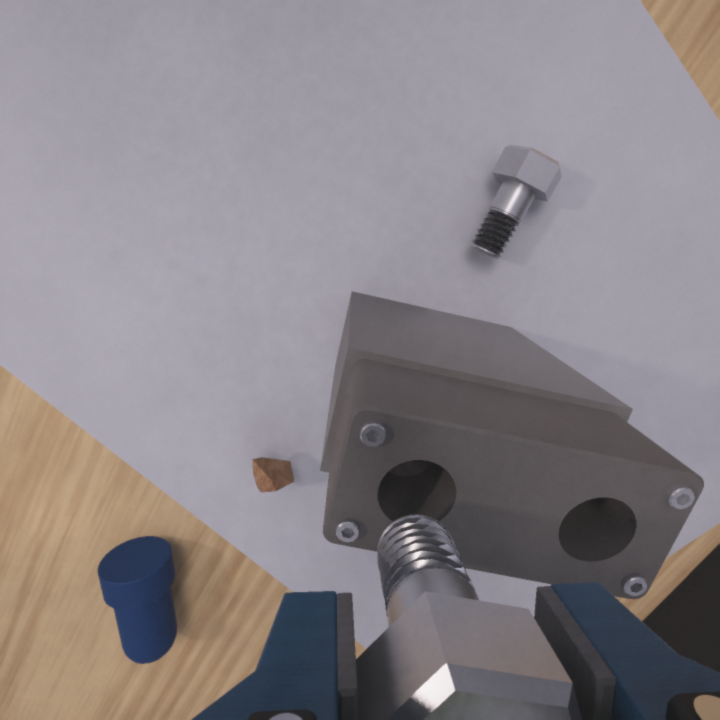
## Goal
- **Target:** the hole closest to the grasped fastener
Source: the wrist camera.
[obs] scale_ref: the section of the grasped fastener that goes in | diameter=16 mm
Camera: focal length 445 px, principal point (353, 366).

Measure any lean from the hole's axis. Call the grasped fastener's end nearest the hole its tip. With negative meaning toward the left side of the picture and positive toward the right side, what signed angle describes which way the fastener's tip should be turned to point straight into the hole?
+4.1°
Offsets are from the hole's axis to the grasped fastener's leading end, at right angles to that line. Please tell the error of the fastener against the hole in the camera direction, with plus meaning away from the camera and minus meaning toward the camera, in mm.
+6 mm
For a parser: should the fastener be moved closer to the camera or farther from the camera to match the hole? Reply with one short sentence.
It should be moved closer to the camera.
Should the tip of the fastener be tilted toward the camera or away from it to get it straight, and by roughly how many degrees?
Toward the camera, 6.5°
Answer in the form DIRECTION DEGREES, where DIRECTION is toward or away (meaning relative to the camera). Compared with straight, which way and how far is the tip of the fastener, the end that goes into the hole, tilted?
away 6.5
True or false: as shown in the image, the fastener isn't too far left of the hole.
False
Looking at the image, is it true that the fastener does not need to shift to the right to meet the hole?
No
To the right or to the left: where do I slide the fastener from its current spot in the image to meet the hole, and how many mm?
To the right, 3 mm
